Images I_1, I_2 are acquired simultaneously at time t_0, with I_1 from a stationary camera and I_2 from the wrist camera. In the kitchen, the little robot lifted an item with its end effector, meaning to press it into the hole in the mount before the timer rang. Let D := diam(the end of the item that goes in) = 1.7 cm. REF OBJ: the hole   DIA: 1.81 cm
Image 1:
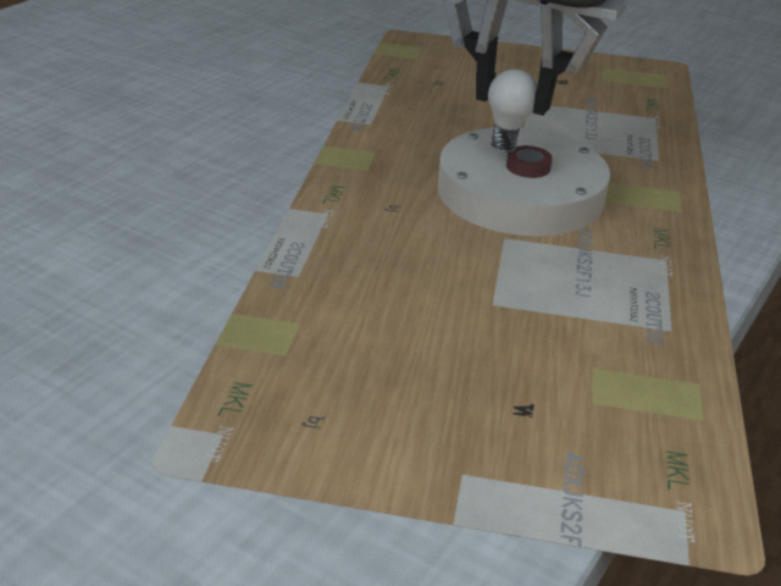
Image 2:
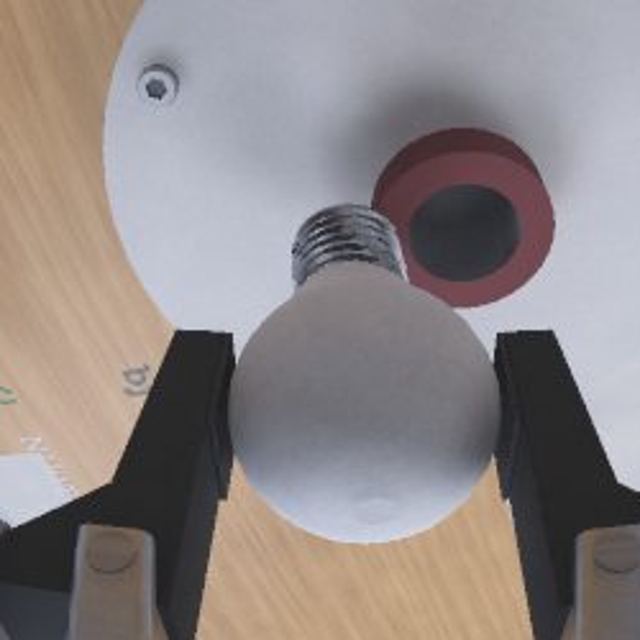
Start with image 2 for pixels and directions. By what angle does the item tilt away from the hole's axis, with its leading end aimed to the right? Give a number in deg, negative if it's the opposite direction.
-5
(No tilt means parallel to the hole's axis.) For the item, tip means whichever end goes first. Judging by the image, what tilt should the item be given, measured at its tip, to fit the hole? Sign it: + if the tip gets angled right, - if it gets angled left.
5°
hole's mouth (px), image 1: x=529, y=155
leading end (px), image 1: x=502, y=146
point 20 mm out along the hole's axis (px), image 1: x=533, y=127
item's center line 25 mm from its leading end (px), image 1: x=510, y=111
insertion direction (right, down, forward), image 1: [-0.05, 0.82, 0.56]
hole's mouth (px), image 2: x=464, y=234
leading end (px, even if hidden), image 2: x=345, y=248
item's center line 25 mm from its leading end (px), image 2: x=357, y=349
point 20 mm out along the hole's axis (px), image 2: x=480, y=310
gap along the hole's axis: 2 mm
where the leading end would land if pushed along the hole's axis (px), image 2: x=345, y=241
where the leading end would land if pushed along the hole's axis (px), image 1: x=502, y=149
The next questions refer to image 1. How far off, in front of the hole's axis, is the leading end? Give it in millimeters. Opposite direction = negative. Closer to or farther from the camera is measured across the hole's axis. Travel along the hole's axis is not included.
-4
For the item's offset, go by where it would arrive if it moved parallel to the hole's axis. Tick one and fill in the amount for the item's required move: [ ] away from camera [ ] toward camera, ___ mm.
Toward camera, 4 mm
